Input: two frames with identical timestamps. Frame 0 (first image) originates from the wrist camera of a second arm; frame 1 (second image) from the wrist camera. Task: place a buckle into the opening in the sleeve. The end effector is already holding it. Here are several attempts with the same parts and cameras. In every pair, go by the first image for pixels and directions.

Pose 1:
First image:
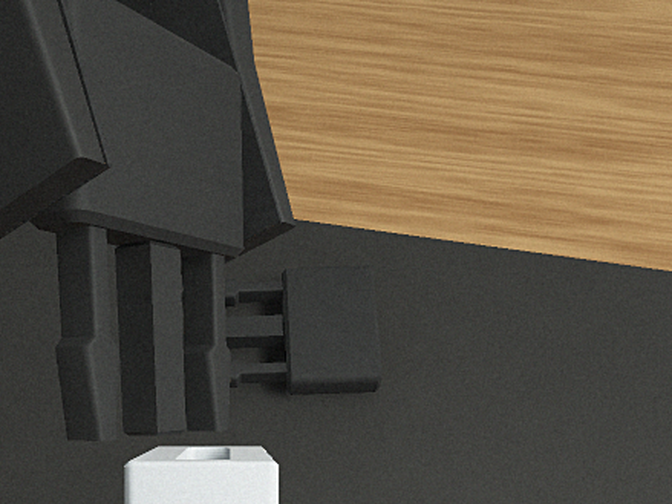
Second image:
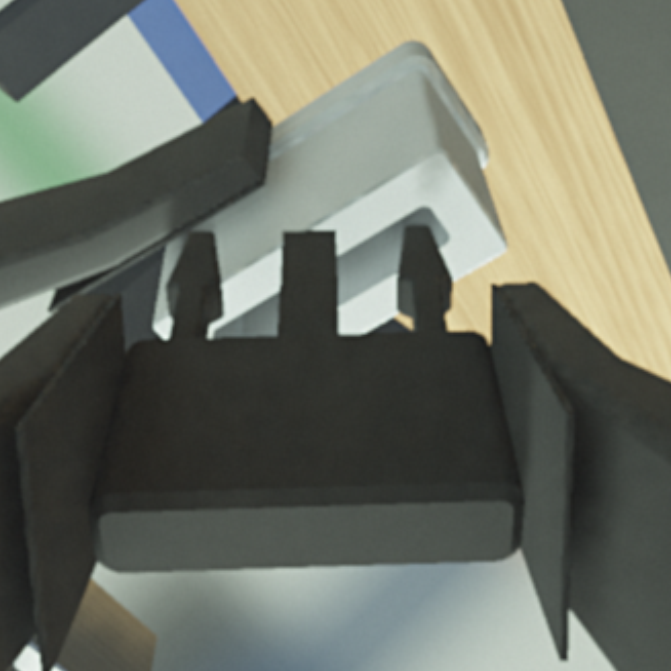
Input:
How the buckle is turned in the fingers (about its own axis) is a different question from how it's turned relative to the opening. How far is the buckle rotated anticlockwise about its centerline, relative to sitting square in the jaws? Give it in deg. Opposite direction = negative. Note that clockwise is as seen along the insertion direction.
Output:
0
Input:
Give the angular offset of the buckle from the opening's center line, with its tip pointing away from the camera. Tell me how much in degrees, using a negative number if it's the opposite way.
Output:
1
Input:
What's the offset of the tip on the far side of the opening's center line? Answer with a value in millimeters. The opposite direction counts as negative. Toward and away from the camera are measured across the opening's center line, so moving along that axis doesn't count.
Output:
2.1

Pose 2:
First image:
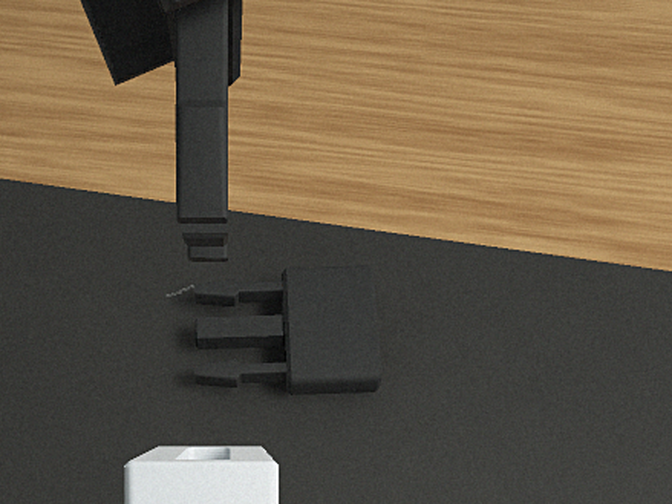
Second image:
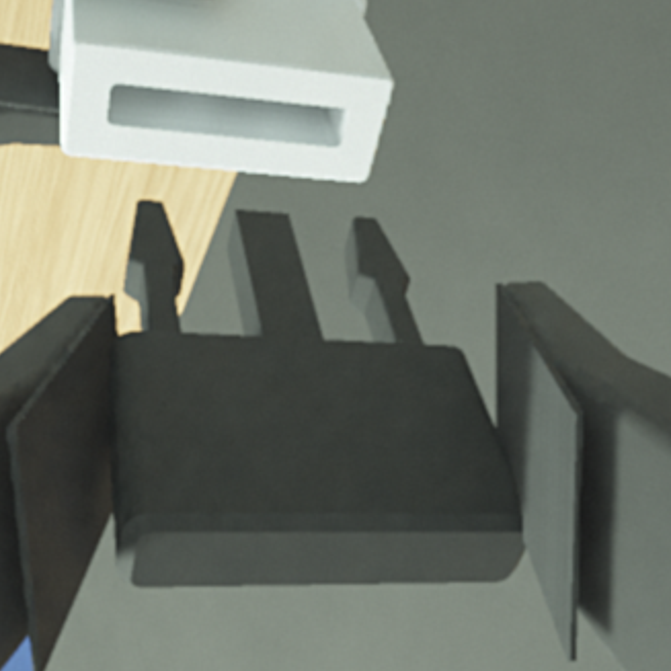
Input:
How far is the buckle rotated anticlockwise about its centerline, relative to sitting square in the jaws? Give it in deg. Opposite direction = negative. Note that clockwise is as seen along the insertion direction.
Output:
-14
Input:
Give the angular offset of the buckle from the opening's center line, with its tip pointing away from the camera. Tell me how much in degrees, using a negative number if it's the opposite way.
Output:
0
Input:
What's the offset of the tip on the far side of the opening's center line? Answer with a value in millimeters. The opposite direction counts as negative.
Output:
0.0

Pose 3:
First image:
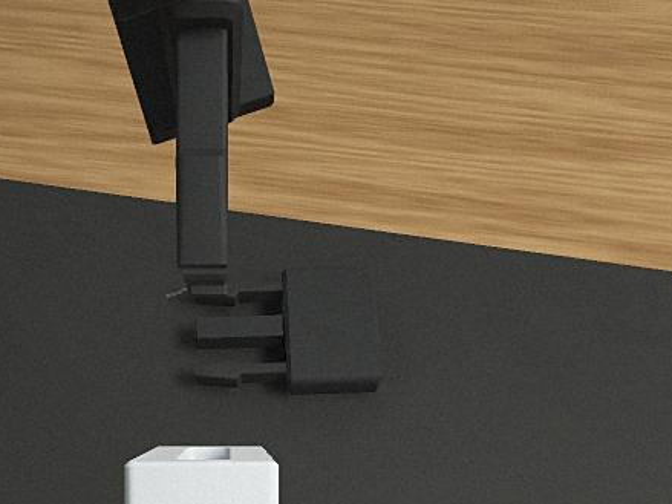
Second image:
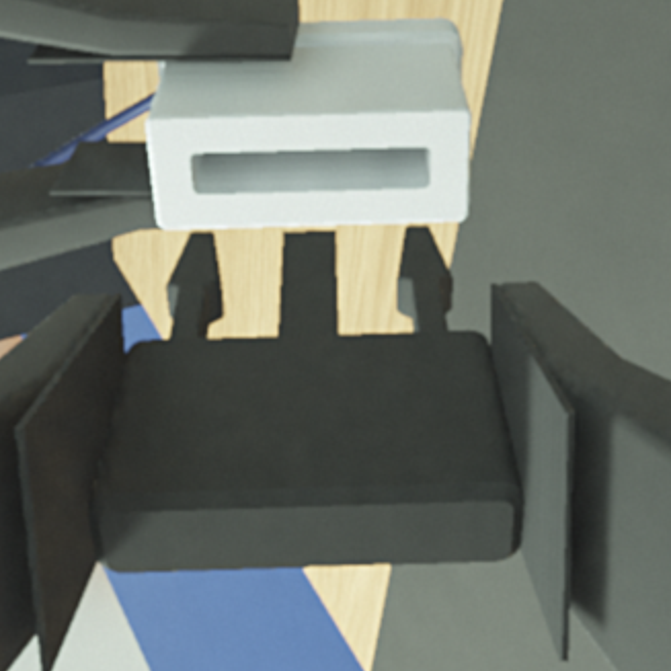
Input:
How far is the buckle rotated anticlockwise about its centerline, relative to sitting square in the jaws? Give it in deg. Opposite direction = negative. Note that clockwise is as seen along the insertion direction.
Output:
0
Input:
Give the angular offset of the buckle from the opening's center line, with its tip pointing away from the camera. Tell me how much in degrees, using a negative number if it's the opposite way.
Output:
0
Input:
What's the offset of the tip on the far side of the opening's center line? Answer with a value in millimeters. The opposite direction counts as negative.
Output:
0.0
